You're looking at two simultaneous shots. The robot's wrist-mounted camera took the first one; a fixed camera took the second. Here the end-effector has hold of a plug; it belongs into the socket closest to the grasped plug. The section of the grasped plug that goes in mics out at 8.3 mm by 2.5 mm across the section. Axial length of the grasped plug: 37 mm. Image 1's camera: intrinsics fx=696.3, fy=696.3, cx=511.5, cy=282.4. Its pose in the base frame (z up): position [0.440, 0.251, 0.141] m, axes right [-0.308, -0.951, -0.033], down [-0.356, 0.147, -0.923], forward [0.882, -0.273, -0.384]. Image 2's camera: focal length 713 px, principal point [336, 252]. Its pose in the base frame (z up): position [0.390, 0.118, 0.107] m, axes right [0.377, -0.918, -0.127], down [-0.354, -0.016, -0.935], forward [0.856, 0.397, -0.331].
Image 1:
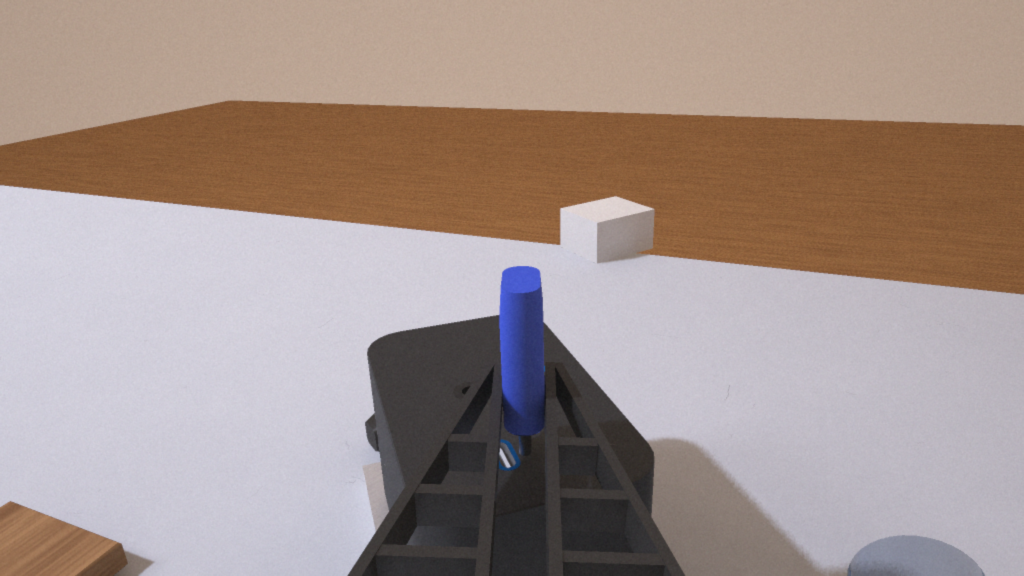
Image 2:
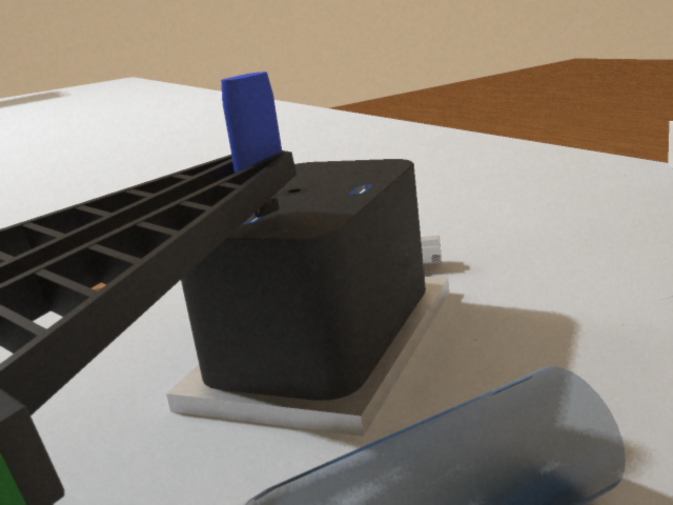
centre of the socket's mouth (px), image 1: [503, 454]
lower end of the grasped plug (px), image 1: [525, 444]
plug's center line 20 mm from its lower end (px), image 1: [523, 360]
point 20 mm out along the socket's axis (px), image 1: [500, 370]
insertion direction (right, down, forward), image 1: [0.03, 0.92, 0.38]
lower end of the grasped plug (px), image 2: [267, 213]
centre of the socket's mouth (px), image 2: [253, 217]
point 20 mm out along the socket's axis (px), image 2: [241, 147]
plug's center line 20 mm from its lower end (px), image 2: [255, 142]
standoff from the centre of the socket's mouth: 1 mm
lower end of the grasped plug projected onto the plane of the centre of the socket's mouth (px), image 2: [268, 218]
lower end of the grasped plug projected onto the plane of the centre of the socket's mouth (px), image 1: [525, 450]

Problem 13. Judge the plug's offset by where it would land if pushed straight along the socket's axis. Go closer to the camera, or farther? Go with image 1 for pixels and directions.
Closer.

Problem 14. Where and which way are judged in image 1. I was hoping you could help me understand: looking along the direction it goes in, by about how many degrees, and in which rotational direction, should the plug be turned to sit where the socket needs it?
20° counterclockwise

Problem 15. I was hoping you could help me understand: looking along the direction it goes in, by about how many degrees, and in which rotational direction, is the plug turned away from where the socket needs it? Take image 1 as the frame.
20° clockwise
